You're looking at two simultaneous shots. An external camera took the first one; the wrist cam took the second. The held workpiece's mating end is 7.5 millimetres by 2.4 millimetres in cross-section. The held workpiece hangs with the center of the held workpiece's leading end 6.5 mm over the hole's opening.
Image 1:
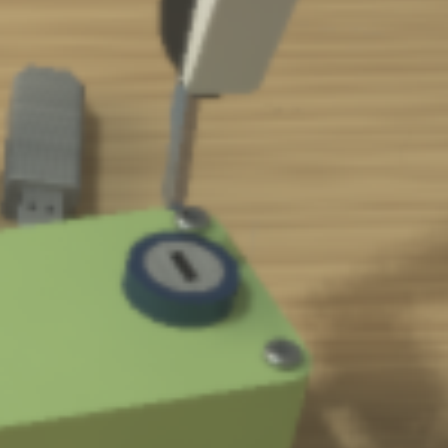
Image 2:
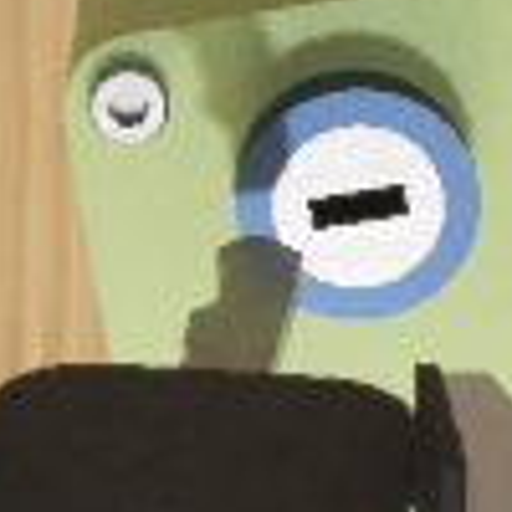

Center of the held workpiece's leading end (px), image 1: [171, 207]
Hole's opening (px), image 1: [183, 266]
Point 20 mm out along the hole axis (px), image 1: [205, 174]
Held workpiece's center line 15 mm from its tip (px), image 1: [181, 130]
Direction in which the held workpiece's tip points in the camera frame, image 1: [-0.03, 0.87, 0.49]
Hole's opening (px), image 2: [358, 207]
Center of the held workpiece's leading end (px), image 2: [259, 250]
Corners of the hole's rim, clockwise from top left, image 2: [306, 198], [405, 182], [410, 215], [311, 231]
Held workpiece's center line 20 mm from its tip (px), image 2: [224, 357]
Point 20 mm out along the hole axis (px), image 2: [380, 301]
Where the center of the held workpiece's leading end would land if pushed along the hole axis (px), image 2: [255, 222]
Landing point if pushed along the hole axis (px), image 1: [164, 236]
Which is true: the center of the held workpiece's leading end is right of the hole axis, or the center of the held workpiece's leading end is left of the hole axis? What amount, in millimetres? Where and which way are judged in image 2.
8.2 mm left
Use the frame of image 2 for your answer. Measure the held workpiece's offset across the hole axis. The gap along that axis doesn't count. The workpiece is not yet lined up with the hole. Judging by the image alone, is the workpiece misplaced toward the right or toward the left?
Toward the left
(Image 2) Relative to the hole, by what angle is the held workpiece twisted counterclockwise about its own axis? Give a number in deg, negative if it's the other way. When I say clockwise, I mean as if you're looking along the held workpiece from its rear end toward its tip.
-9
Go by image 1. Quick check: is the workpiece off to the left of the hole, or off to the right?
It's off to the left.
